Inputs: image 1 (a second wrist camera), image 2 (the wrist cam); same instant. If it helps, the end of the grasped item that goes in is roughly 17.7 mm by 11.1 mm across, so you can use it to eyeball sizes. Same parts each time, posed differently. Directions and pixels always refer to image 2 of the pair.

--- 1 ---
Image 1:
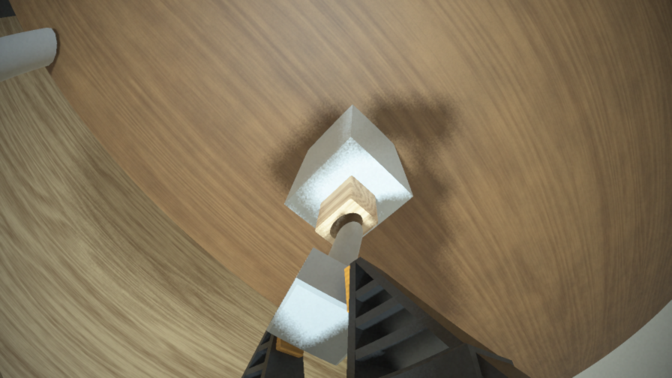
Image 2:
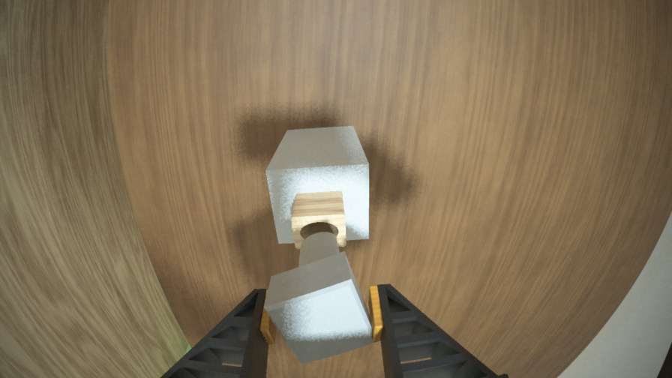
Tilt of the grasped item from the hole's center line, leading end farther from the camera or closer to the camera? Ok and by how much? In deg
Farther, 12.9 degrees
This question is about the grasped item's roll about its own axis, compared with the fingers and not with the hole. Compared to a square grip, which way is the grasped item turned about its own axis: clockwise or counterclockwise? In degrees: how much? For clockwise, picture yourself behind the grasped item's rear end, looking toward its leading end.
Counterclockwise, 17.0 degrees
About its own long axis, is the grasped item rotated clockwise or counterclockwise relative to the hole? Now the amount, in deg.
Counterclockwise, 16.5 degrees

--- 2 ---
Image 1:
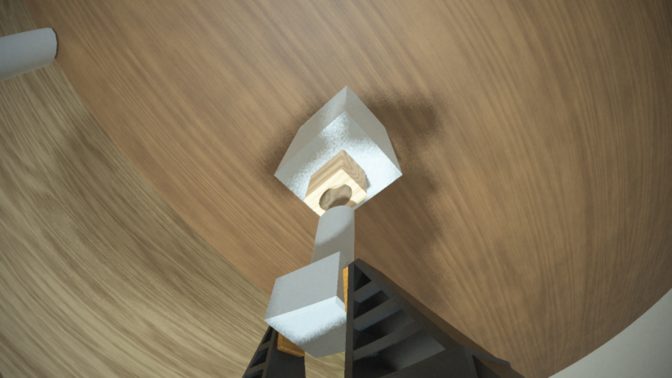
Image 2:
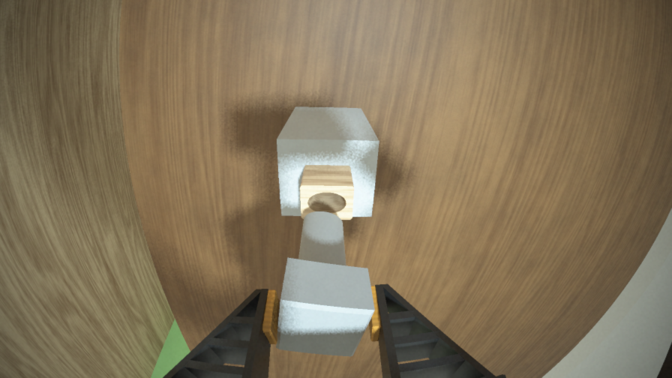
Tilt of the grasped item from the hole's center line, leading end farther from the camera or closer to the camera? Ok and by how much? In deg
Farther, 1.2 degrees
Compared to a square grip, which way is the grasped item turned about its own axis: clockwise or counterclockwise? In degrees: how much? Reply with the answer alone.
Clockwise, 13.9 degrees
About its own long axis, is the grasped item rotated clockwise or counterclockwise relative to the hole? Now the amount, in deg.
Clockwise, 9.4 degrees

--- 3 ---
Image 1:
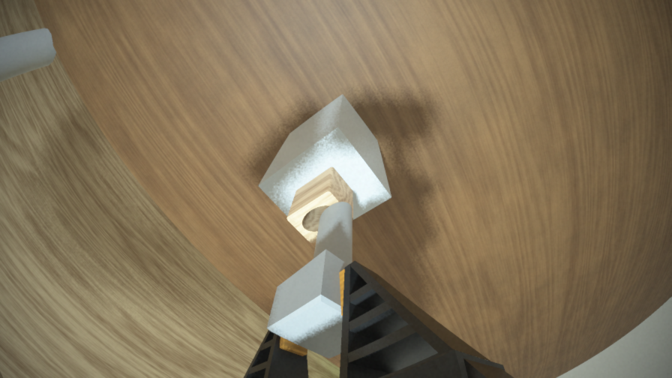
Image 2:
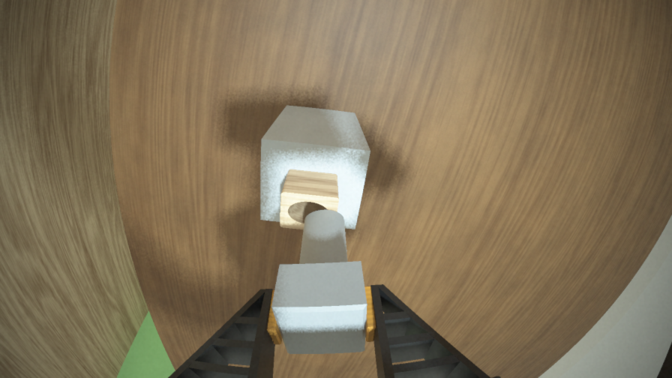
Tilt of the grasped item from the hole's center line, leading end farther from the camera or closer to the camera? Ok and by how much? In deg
0.0 degrees
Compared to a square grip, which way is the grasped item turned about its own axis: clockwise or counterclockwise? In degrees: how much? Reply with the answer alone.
0.0 degrees
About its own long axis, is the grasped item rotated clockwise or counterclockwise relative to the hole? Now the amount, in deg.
Counterclockwise, 10.2 degrees
